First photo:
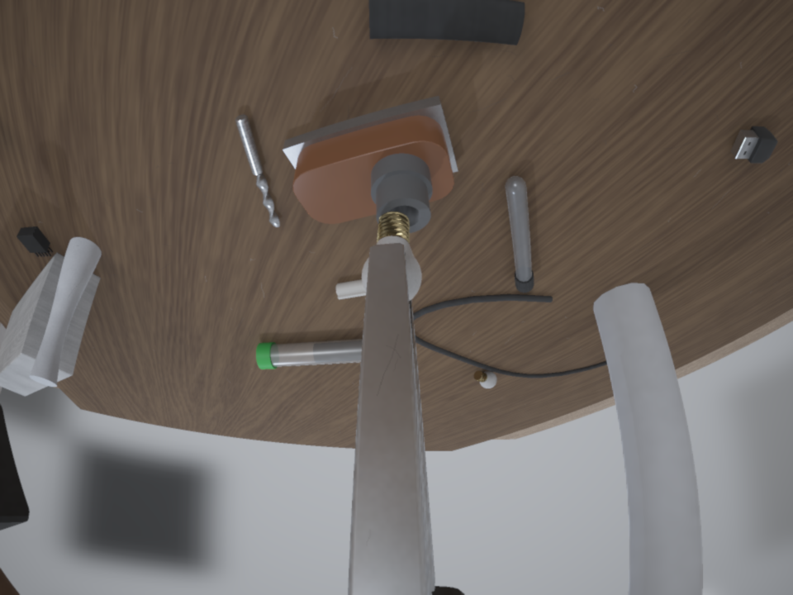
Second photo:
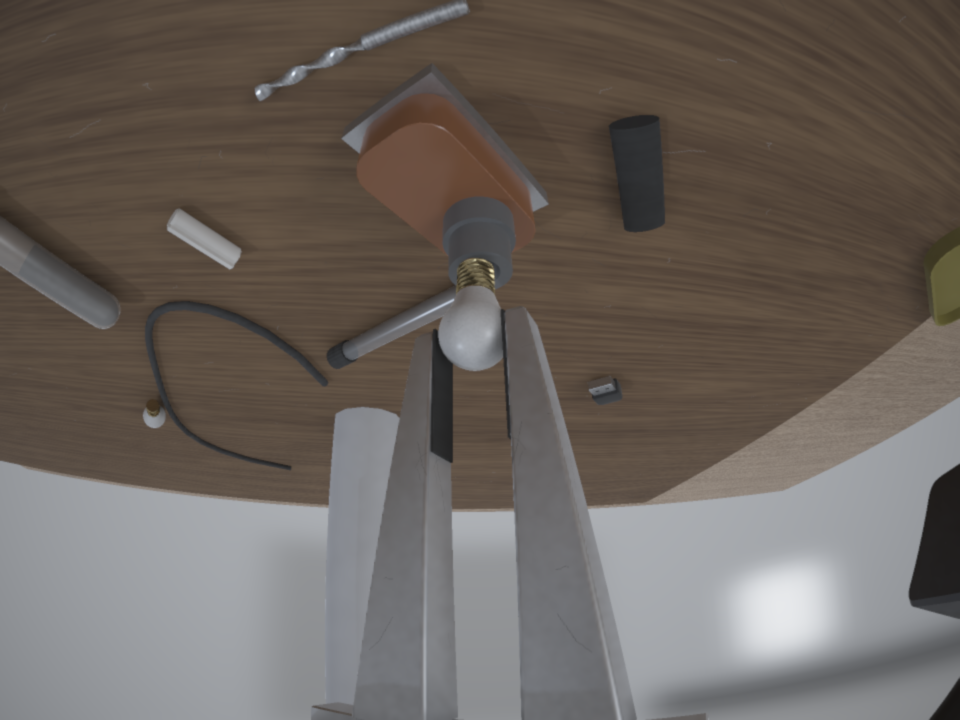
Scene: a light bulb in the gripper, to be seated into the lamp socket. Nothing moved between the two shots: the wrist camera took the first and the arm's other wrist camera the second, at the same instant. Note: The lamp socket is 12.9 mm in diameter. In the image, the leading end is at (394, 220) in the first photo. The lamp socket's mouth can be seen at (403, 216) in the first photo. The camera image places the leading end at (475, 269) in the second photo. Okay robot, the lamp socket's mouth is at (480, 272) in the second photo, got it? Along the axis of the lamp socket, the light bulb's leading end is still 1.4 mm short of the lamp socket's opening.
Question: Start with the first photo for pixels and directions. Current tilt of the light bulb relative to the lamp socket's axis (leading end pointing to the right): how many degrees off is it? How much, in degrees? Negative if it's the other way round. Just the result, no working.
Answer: 4.4
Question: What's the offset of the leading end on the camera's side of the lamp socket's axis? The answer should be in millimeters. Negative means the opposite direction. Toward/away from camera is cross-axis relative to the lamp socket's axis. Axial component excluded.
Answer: 0
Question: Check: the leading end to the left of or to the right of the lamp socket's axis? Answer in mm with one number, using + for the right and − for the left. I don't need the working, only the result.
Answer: -4
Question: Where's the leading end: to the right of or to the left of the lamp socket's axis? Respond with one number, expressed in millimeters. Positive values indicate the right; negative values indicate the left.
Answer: -4
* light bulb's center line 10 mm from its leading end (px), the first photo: (393, 241)
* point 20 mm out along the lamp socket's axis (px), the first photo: (406, 259)
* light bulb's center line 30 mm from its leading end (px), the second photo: (474, 348)
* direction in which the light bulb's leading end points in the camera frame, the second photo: [0.00, -0.84, 0.54]
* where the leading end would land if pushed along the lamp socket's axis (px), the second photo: (475, 266)
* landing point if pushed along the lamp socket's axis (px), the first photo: (393, 217)
